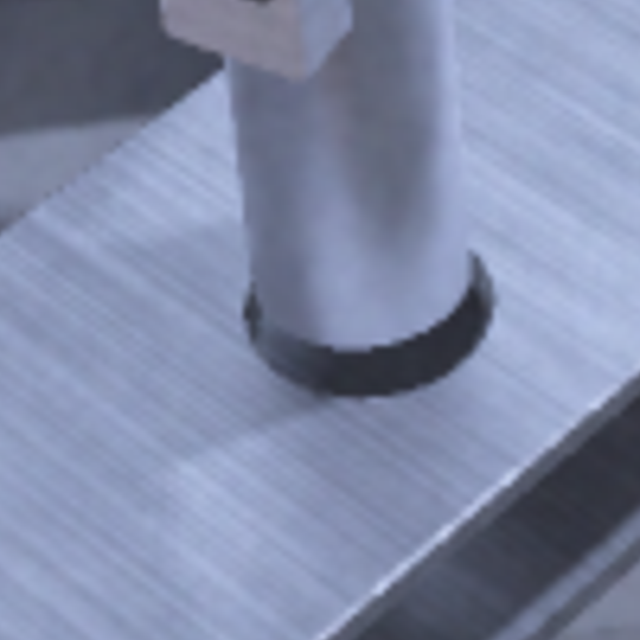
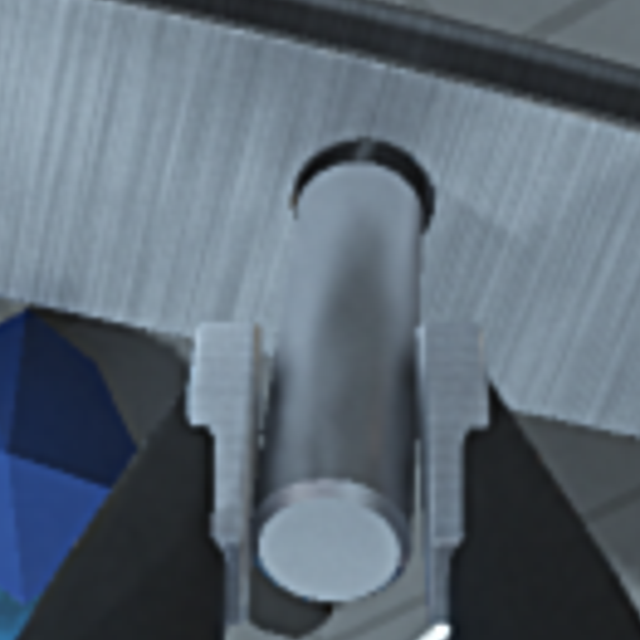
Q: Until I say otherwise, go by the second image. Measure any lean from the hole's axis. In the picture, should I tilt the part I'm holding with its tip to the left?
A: Yes

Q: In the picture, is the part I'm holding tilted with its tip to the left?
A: No

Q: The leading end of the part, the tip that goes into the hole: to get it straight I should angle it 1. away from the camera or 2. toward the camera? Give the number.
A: 1
